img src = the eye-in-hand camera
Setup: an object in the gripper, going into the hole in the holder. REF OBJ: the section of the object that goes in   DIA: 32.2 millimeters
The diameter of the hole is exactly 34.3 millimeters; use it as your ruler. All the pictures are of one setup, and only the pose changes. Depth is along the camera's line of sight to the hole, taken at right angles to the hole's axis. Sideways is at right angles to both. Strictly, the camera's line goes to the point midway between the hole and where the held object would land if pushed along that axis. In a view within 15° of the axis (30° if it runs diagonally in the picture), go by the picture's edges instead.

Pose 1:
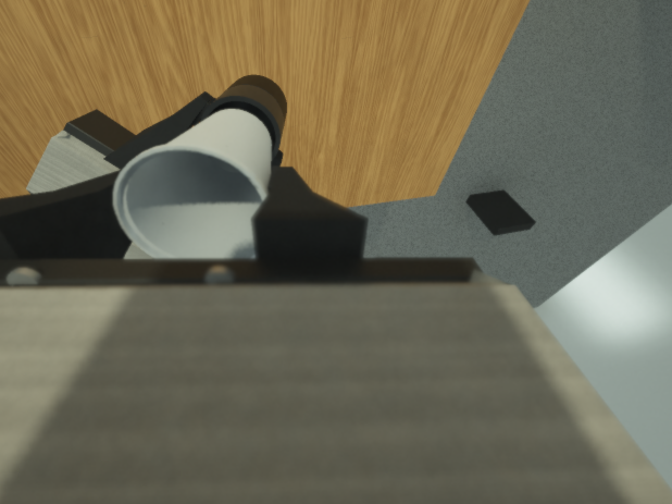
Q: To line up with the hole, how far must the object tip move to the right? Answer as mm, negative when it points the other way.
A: 0

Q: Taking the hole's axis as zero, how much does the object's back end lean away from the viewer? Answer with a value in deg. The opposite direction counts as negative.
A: 0.0

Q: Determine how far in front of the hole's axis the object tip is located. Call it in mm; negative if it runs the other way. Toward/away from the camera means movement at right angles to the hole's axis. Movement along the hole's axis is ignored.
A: 0
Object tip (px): (236, 143)
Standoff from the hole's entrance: 9 mm

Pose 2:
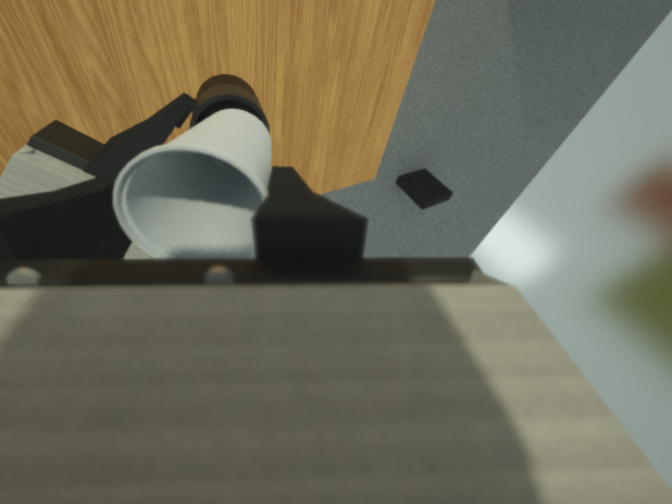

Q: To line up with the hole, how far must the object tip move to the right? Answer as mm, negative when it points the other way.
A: -2

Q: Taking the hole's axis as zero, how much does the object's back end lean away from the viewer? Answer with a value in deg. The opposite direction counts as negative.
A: -0.2

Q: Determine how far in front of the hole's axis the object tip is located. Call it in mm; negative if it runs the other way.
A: +1
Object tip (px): (236, 143)
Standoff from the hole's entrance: 16 mm

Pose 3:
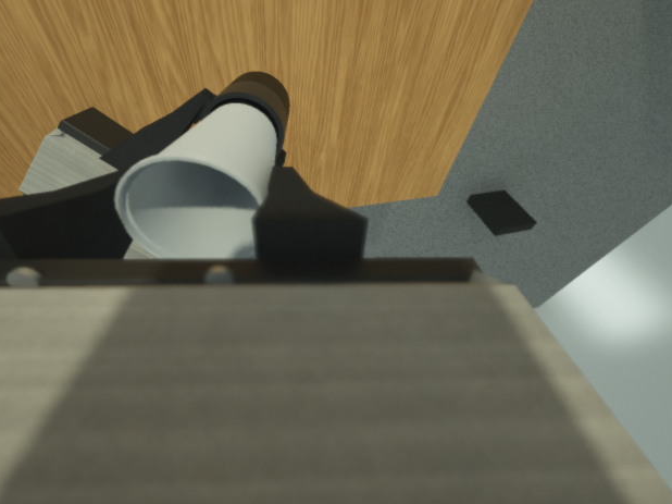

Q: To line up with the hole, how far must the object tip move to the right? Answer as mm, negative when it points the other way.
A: 0

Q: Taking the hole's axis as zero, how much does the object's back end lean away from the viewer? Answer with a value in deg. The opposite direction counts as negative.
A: +5.8
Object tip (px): (241, 137)
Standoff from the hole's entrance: 4 mm

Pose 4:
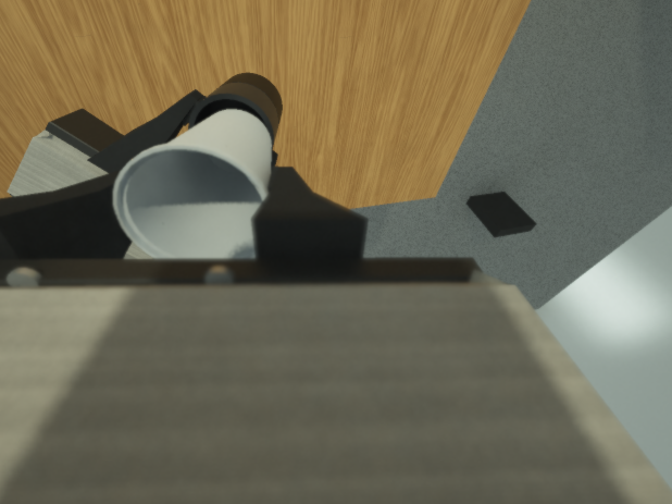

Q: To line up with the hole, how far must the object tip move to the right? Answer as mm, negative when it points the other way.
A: -4

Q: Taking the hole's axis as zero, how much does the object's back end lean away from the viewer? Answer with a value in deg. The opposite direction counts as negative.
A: 0.0

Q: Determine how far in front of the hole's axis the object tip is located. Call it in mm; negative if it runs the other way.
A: -1
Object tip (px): (236, 143)
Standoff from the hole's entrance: 2 mm

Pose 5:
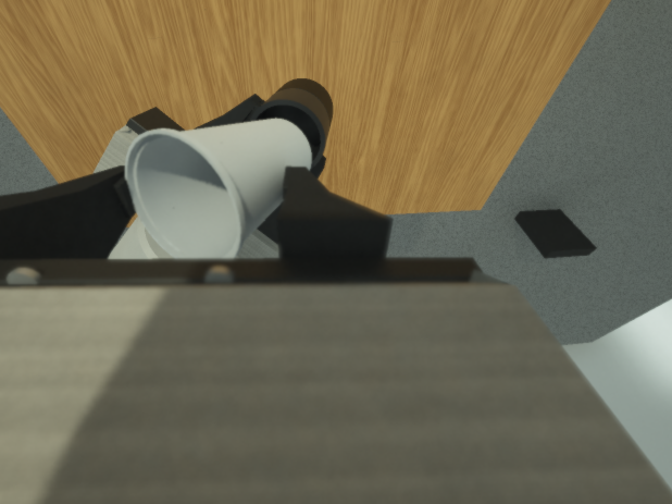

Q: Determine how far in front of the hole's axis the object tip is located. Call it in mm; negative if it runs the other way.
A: -2
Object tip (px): (280, 153)
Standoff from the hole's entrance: 12 mm

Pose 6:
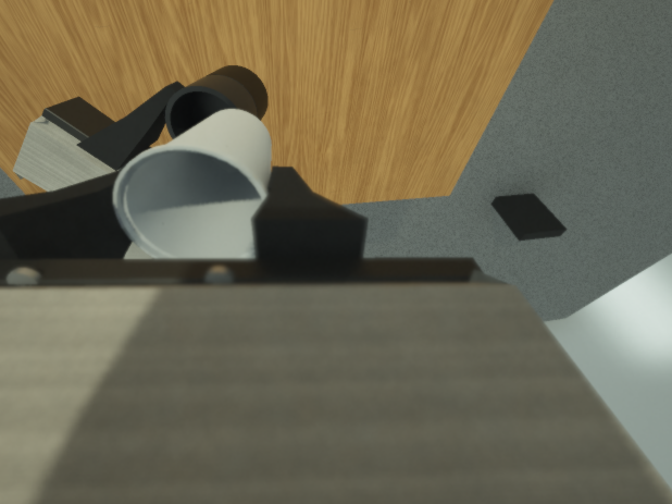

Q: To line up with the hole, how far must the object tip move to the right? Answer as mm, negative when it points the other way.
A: -18

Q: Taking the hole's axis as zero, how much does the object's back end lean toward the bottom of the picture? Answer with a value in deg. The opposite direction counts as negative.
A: -1.3

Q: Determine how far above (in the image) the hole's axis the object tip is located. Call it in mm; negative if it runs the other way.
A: -4
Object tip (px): (236, 143)
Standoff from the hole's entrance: 9 mm

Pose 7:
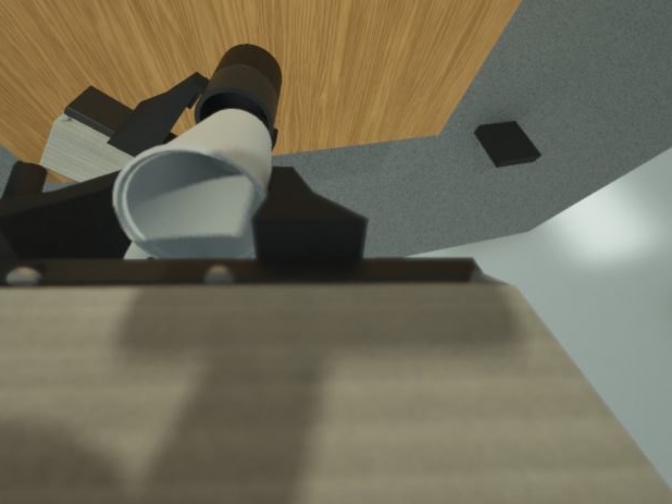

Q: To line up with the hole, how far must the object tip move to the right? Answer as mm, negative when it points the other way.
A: -4

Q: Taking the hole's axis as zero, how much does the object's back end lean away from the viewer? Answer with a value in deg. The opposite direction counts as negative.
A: -14.1

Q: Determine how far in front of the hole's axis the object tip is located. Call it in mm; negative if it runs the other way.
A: +2
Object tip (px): (236, 143)
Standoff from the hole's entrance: 17 mm

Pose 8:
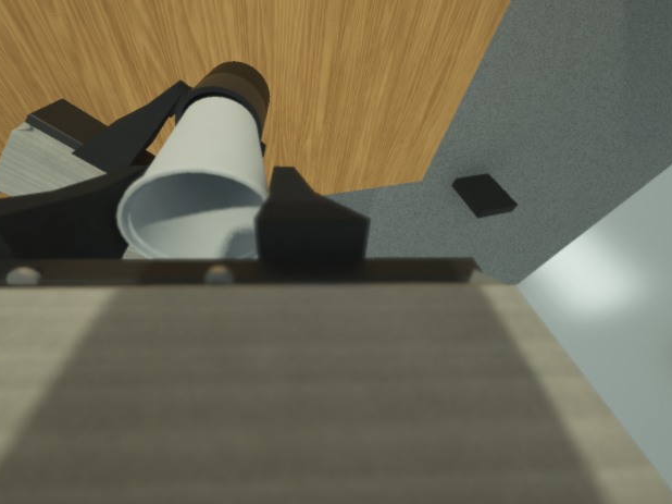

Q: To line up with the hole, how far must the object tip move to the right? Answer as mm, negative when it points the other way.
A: -1

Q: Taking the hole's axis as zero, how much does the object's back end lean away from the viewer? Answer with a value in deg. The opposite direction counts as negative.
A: +3.5

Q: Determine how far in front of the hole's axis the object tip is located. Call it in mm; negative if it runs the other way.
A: +2
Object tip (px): (220, 131)
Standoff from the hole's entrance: 5 mm
